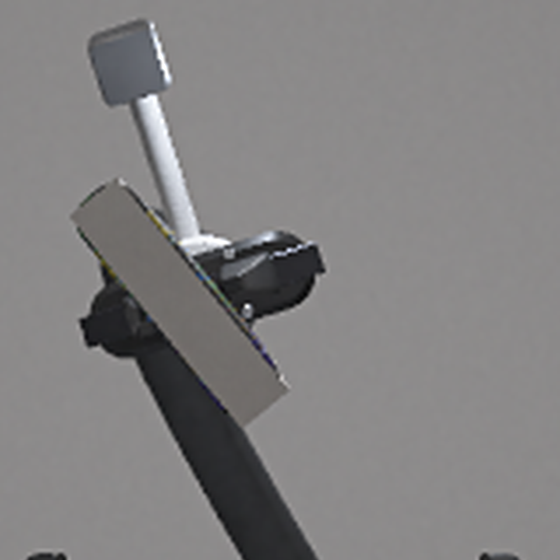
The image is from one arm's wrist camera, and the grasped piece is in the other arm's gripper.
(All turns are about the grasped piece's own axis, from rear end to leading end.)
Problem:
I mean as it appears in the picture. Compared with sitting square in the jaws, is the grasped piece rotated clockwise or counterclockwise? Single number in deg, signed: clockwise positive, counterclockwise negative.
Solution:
-21
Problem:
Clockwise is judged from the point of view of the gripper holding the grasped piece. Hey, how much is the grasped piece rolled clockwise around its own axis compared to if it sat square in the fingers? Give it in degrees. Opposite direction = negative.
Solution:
+21
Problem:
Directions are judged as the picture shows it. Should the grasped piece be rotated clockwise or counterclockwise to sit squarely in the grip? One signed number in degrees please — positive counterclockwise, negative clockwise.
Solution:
-21
